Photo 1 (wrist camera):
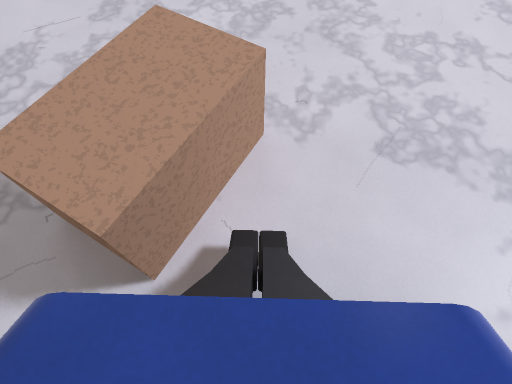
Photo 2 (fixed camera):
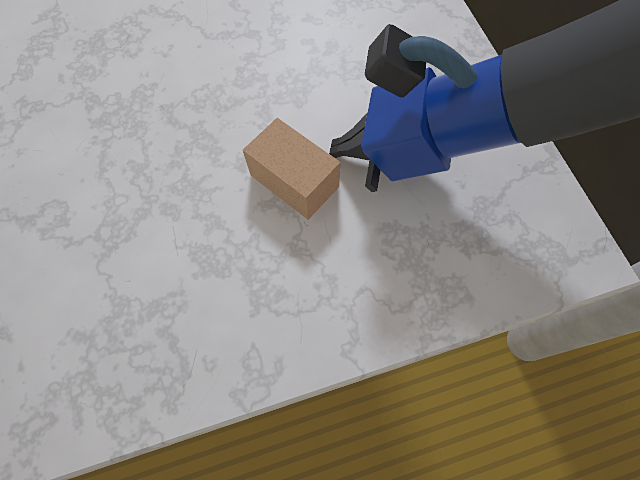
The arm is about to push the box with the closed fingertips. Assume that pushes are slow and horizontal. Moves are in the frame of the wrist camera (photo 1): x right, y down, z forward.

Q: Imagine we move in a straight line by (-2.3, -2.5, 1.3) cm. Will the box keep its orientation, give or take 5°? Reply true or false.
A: false

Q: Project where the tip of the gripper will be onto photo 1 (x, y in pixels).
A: (193, 163)

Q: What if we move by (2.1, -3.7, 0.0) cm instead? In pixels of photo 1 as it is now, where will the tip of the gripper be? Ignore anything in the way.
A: (327, 119)

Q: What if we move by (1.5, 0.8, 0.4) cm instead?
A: (305, 263)

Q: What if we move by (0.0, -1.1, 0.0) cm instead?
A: (258, 204)
